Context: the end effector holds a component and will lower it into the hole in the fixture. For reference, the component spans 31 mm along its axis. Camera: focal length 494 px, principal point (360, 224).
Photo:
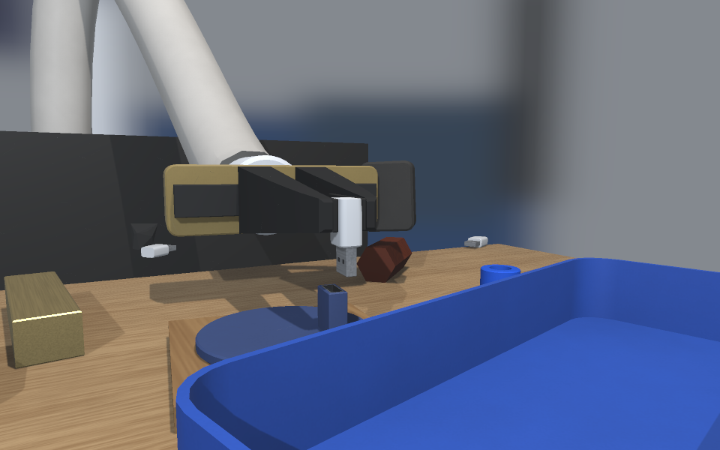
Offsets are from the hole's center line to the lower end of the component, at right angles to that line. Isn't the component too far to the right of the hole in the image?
Yes
